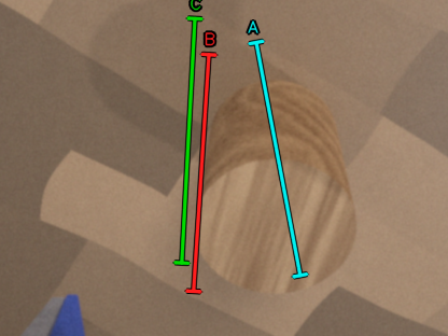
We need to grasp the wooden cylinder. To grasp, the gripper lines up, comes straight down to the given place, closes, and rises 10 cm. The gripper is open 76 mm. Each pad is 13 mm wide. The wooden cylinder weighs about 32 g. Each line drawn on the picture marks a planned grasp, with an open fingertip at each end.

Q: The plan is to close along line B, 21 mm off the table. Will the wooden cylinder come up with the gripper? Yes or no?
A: No
